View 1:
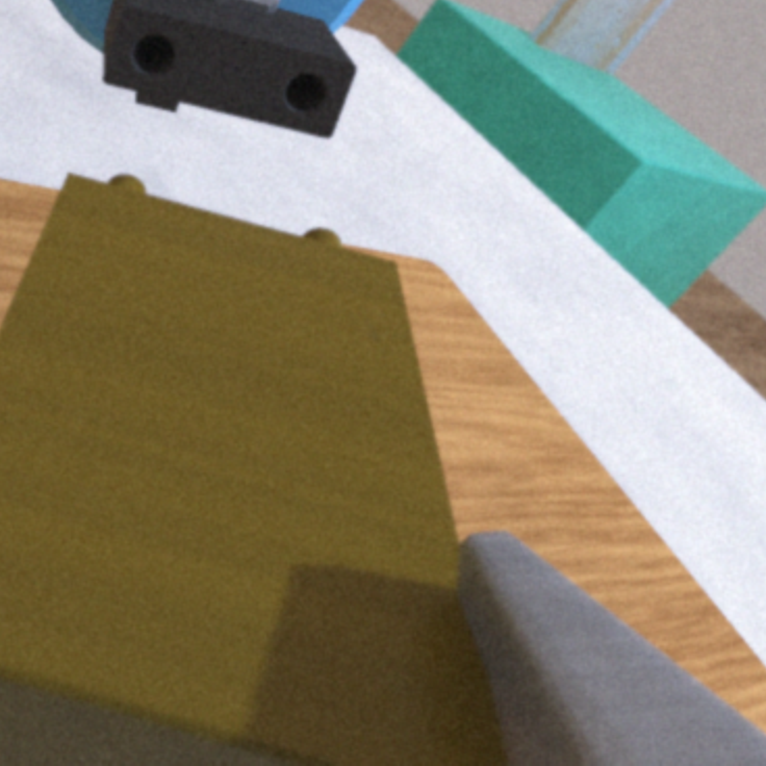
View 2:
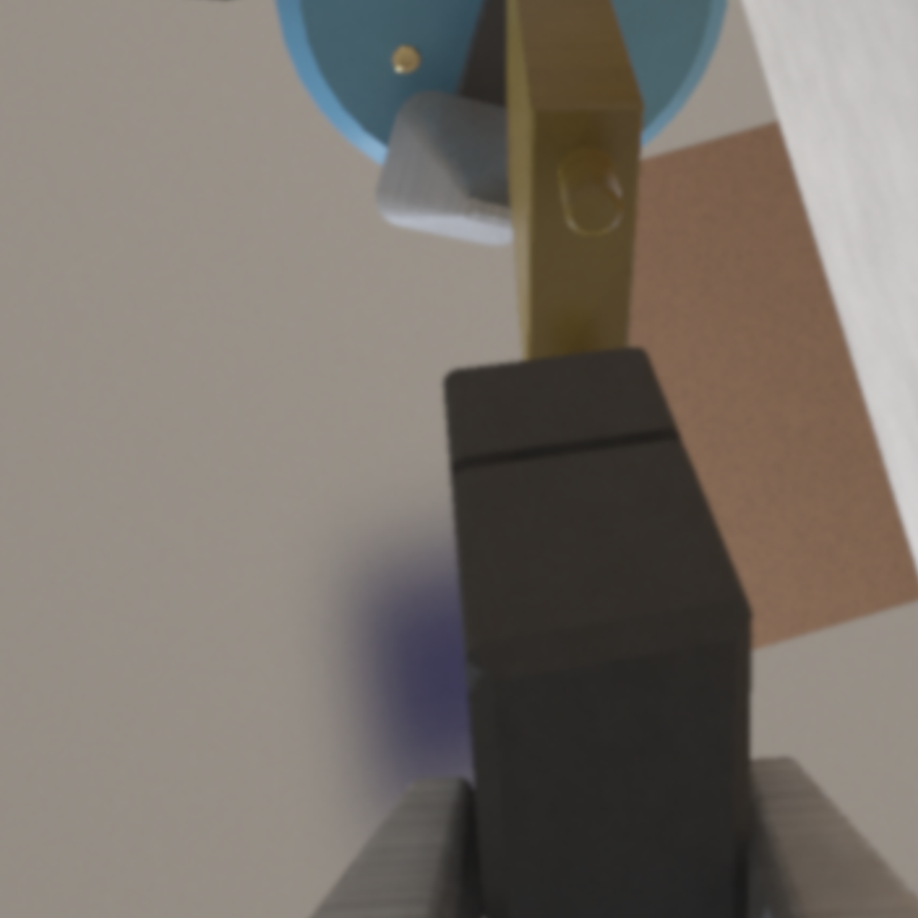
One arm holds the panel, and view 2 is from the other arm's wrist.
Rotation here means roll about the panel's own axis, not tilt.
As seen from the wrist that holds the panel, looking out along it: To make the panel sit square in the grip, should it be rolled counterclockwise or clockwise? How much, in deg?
counterclockwise, 17°

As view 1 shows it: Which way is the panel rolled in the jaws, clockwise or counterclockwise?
clockwise

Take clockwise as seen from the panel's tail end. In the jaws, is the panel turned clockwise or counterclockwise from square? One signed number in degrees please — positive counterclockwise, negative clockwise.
-17

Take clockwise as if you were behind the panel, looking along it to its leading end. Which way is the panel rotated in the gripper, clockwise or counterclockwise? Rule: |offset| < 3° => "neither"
clockwise
